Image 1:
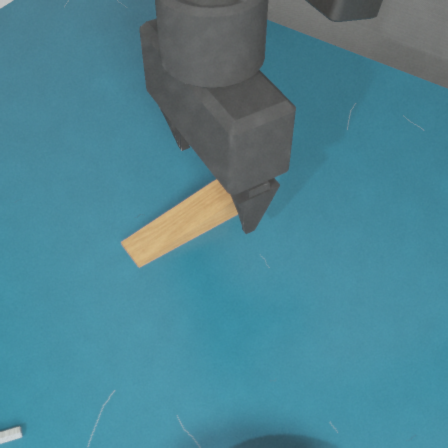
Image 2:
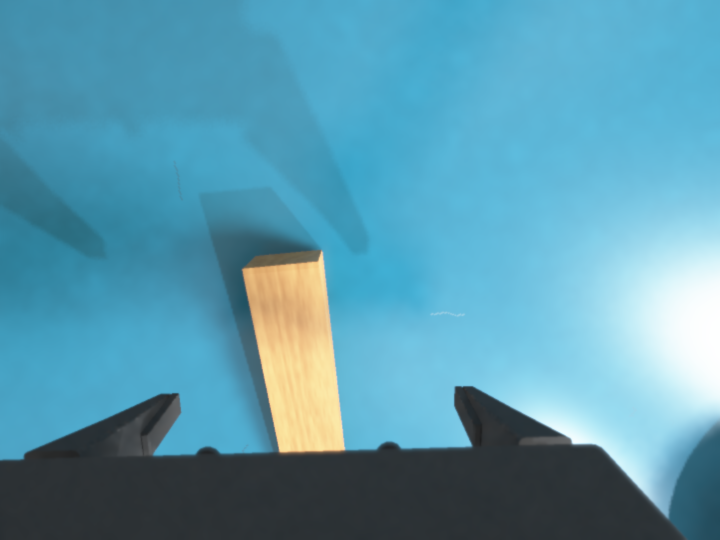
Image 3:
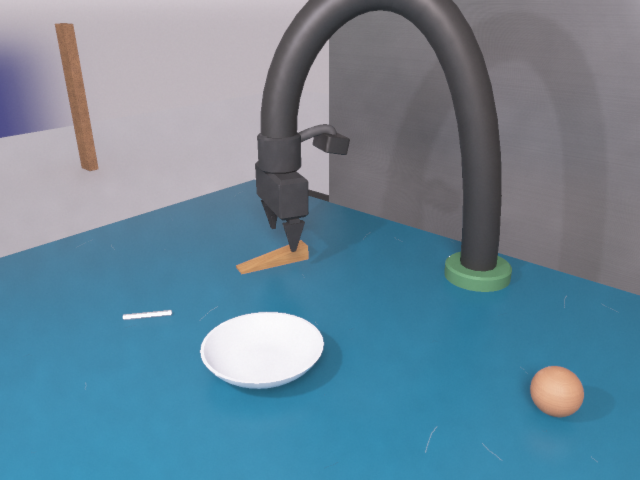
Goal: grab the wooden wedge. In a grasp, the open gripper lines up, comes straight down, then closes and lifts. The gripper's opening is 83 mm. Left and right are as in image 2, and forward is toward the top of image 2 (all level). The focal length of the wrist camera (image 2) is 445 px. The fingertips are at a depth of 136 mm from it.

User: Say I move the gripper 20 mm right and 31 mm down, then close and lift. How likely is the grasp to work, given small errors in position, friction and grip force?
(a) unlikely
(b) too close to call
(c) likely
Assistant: b
